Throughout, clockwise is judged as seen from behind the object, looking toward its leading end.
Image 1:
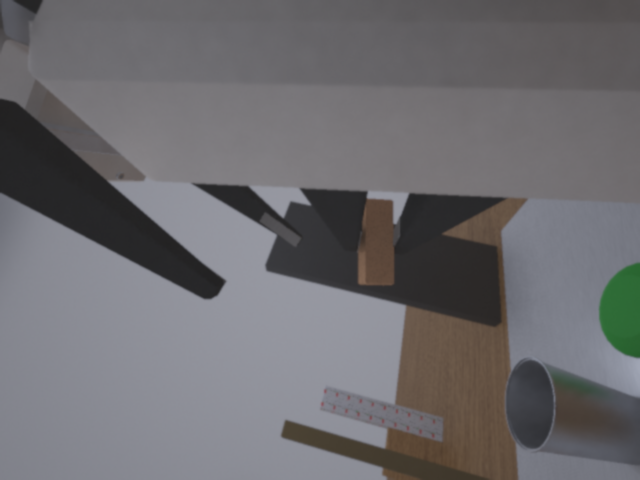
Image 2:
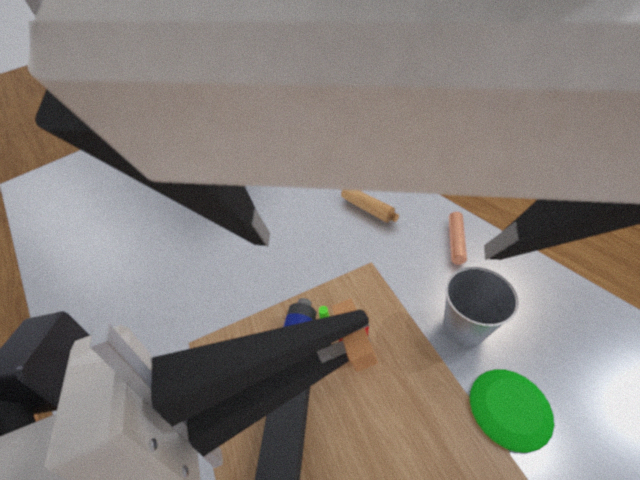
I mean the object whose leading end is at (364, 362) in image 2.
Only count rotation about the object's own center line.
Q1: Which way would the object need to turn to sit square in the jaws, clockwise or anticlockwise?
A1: anticlockwise
